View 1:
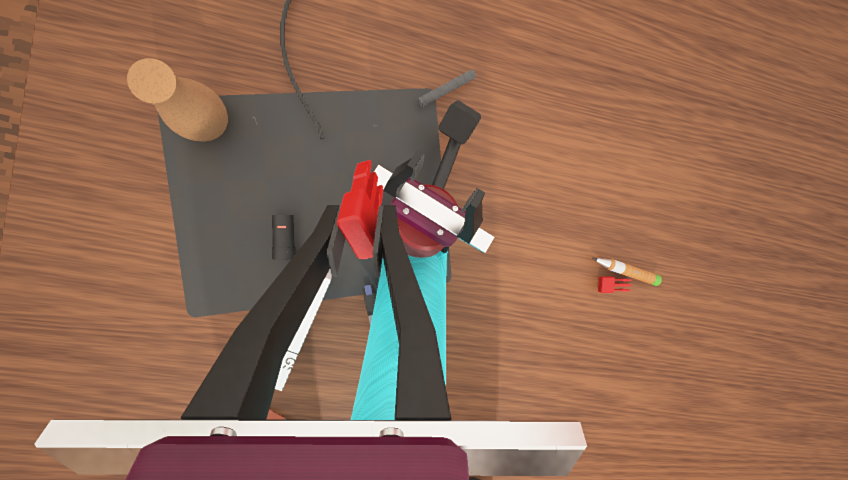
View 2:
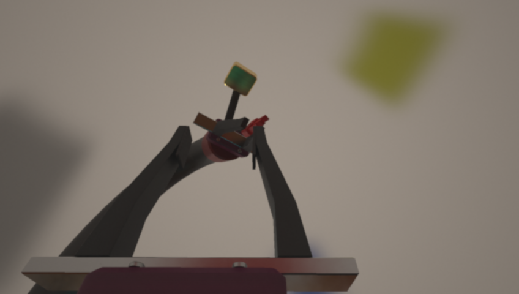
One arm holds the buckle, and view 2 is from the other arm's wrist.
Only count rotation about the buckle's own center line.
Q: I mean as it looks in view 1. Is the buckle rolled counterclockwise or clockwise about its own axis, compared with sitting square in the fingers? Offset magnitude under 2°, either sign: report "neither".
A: Counterclockwise
